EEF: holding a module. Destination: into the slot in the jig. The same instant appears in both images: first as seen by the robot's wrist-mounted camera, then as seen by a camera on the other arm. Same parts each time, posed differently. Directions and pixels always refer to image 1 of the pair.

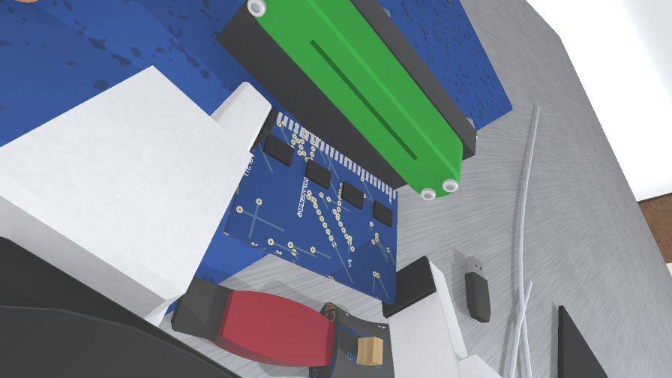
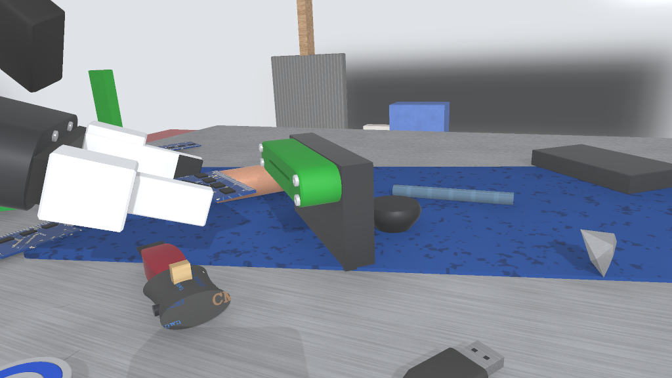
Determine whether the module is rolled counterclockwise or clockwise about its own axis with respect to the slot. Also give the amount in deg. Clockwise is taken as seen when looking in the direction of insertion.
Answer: 0°
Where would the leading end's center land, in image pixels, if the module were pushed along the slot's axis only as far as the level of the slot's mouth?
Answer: (358, 109)
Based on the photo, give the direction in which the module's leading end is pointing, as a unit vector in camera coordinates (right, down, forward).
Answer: [0.11, -0.83, 0.54]

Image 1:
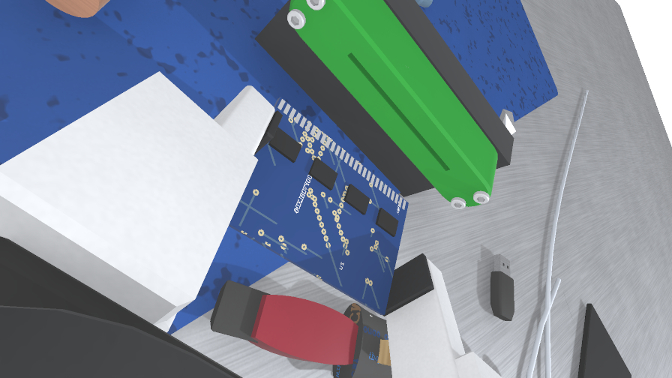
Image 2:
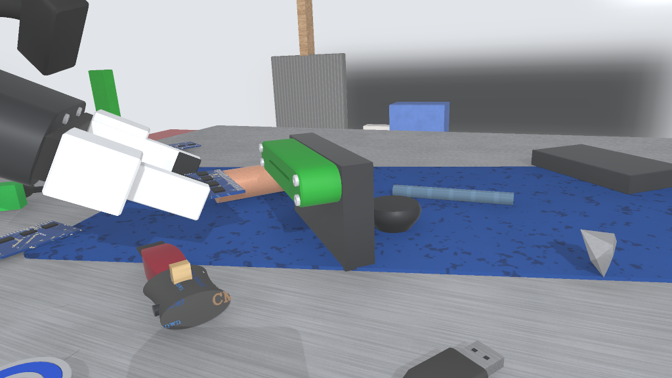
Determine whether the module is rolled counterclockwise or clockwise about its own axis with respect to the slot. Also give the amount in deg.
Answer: 0°
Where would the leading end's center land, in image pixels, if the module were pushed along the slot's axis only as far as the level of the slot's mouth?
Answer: (376, 105)
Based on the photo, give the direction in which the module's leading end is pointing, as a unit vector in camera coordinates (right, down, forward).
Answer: [0.28, -0.80, 0.52]
